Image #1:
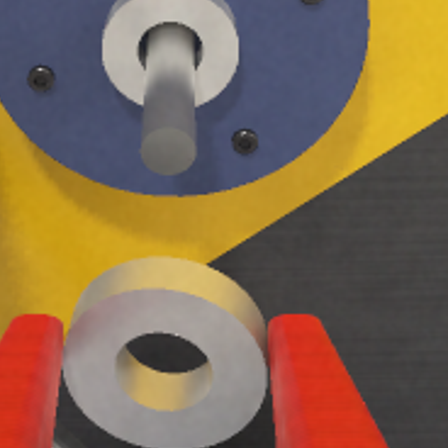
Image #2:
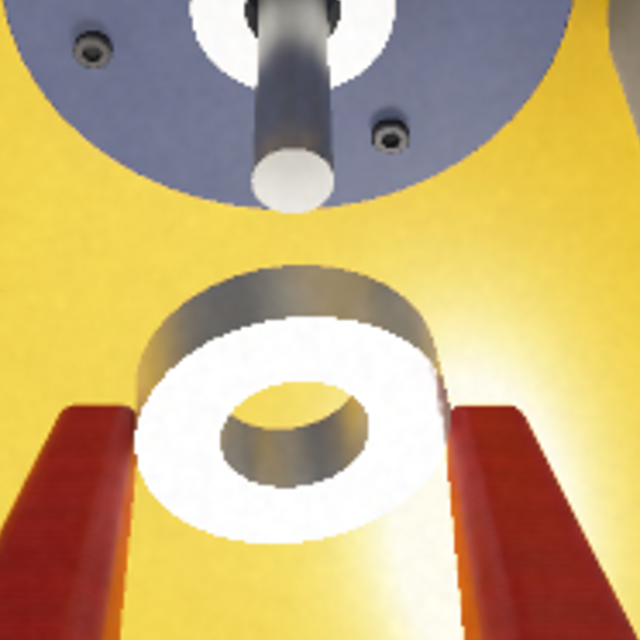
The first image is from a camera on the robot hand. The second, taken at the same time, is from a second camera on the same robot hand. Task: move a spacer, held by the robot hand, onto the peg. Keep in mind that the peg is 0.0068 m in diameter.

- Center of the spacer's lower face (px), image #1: (169, 336)
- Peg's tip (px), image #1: (168, 151)
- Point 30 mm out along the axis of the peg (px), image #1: (164, 333)
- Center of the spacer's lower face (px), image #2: (287, 376)
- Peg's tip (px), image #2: (292, 181)
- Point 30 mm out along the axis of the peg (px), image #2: (293, 488)
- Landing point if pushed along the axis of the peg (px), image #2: (288, 134)
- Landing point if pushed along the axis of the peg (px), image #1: (171, 185)

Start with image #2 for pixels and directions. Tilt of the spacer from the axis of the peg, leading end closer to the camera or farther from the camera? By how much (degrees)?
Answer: Closer, 0.3 deg

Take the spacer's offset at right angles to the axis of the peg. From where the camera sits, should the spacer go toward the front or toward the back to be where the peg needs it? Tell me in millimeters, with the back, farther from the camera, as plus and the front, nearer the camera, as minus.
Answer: +5 mm

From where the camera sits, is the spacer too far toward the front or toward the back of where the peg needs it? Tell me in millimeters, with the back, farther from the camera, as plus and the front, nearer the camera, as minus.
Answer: -5 mm

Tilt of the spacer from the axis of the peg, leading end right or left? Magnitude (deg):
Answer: Left, 6.1 deg

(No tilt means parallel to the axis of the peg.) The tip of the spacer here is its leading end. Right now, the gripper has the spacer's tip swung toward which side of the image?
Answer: Left
